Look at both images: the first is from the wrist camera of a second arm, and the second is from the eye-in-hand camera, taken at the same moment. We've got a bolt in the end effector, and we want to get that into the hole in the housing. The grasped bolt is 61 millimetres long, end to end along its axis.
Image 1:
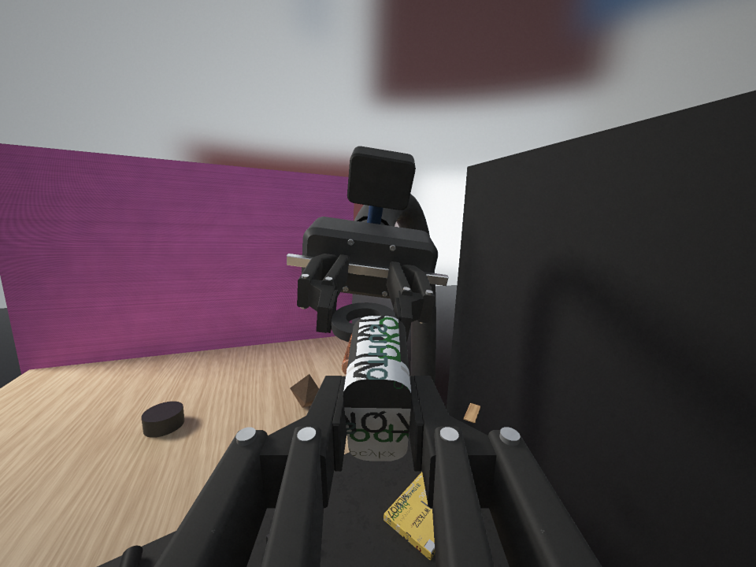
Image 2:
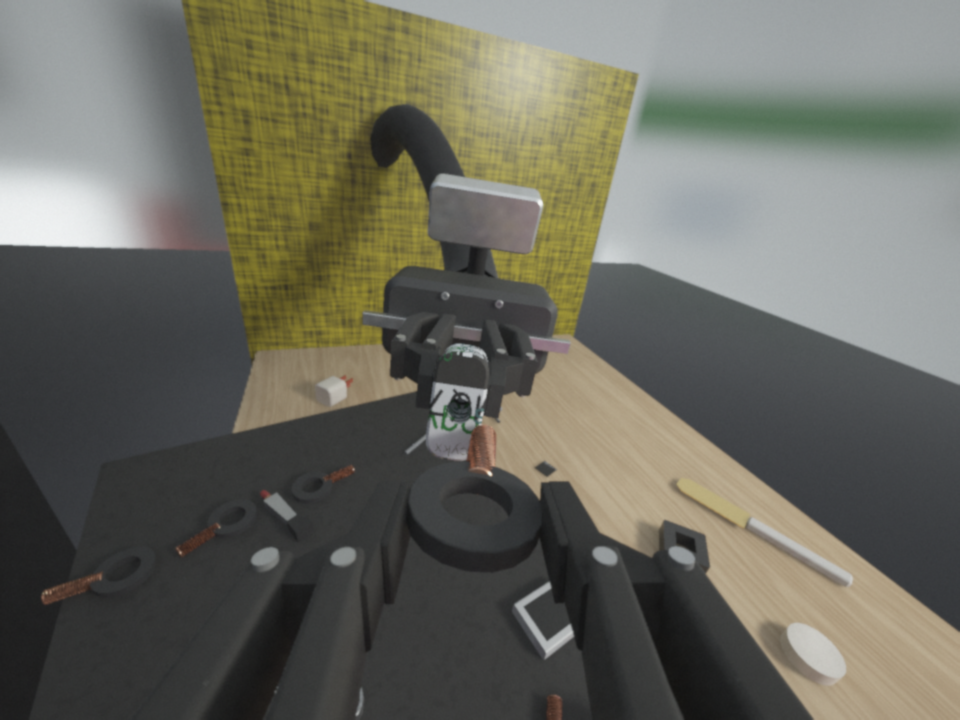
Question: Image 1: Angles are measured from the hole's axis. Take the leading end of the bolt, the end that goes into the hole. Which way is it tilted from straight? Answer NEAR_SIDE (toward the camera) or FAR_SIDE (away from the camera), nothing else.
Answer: NEAR_SIDE

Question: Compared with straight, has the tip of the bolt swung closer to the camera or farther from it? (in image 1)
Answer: closer

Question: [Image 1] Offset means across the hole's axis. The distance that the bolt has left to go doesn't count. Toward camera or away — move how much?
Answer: 8.8 mm toward the camera.

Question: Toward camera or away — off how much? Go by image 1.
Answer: 8.8 mm away from the camera.

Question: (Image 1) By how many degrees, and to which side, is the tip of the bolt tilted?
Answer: 4° to the left

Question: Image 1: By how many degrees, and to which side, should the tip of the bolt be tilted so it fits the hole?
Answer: 4° to the right
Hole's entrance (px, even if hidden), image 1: [377, 357]
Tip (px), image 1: [352, 368]
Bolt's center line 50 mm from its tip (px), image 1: [365, 314]
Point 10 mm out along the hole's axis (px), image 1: [377, 341]
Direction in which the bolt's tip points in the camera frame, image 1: [-0.08, 0.37, -0.92]
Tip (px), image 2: [483, 435]
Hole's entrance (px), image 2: [458, 411]
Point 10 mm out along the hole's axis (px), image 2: [457, 418]
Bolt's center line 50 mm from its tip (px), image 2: [472, 527]
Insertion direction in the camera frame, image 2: [-0.01, -0.14, 0.99]
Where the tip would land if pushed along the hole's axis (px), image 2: [483, 434]
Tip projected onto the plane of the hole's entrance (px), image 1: [352, 370]

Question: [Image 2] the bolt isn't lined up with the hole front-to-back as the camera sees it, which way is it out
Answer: back, away from the camera

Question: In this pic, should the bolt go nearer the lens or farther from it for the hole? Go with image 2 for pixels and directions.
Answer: Nearer
